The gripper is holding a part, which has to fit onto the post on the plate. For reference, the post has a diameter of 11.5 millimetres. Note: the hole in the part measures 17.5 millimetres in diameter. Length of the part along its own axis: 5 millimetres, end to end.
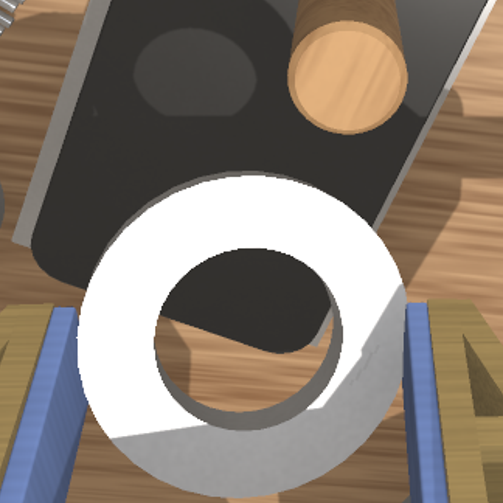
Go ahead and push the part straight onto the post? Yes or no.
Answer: No. Tilt the part's tail end 9° to the left and 21° further from the camera, pivoting on its leading end. Shift the part 7.6 mm to the right and 23.3 mm nearer to the camera. Then push it straight on.

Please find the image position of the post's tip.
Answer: [347, 81]

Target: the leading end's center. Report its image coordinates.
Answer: [245, 326]

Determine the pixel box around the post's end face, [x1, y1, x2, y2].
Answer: [294, 30, 400, 130]

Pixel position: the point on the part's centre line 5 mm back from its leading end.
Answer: [250, 339]

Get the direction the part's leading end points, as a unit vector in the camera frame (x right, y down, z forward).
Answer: [-0.24, -0.13, 0.96]

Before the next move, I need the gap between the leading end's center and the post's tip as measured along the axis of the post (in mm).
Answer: 8.3 mm

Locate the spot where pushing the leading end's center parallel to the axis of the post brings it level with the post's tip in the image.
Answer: [252, 280]
